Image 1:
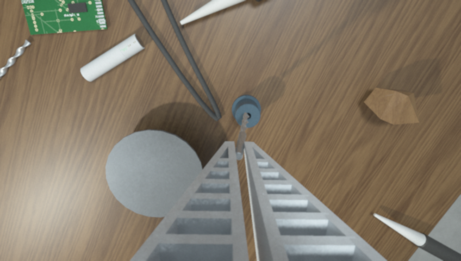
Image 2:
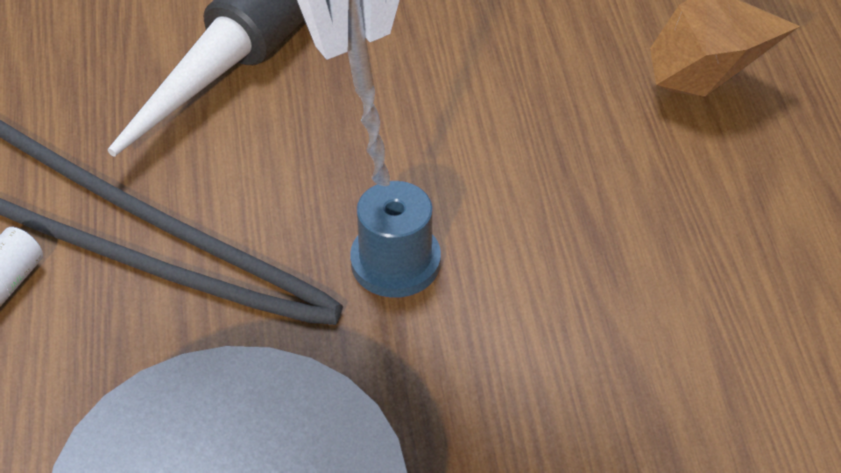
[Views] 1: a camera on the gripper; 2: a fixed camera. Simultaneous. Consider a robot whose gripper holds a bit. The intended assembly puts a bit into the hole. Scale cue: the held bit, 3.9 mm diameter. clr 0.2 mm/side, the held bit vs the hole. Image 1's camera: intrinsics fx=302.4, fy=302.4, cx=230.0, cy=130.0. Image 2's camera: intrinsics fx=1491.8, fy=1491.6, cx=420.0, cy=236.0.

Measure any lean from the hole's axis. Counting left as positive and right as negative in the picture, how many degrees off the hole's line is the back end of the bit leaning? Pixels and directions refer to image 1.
8°
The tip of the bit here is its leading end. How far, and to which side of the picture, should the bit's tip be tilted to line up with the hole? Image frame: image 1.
8° to the left
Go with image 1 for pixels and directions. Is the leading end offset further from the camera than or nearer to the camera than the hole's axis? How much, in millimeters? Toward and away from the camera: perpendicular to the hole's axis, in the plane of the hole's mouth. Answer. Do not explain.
Nearer, 3 mm
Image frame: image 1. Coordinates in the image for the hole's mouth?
(248, 116)
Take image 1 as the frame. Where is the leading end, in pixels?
(246, 114)
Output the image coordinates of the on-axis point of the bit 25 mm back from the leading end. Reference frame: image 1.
(243, 129)
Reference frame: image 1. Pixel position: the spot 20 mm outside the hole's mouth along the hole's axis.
(250, 125)
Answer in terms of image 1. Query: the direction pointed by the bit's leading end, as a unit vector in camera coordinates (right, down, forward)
[0.11, -0.37, 0.92]
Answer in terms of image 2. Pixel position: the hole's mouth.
(394, 207)
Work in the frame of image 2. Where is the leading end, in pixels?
(381, 182)
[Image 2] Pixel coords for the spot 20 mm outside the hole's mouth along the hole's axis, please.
(393, 144)
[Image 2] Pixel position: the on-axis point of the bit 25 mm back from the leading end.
(368, 109)
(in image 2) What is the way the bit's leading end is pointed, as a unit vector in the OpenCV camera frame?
[0.09, 0.56, 0.82]
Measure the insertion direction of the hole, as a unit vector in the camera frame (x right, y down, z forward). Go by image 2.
[0.00, 0.65, 0.76]
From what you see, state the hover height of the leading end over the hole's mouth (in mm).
7 mm
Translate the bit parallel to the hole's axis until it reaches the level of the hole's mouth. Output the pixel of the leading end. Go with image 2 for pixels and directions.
(382, 202)
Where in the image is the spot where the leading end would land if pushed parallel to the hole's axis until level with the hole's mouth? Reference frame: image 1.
(245, 112)
